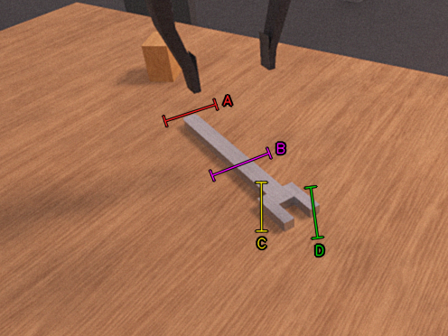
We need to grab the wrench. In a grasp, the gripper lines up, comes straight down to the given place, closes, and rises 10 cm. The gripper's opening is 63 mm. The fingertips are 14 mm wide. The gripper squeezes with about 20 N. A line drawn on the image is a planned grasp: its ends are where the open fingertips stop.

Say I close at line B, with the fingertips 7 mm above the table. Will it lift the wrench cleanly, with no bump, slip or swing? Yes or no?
Yes
